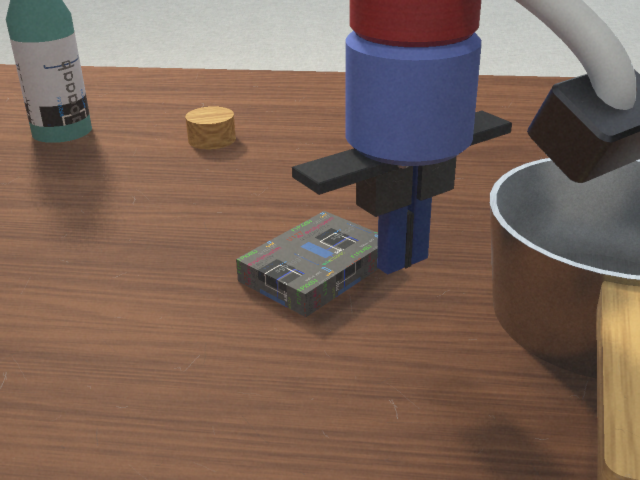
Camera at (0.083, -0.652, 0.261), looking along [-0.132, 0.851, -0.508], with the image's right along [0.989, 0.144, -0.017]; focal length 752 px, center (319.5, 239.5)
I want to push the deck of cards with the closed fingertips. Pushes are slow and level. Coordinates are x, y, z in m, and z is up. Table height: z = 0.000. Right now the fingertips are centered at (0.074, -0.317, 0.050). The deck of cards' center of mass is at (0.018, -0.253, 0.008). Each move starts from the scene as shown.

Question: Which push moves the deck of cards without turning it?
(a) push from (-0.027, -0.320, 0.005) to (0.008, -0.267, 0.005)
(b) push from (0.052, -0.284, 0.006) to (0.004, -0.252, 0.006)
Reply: (a)

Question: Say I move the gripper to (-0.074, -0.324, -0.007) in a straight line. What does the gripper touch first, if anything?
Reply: The table

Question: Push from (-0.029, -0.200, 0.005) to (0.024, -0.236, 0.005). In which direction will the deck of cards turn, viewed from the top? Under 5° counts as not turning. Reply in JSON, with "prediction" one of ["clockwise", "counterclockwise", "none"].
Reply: {"prediction": "clockwise"}
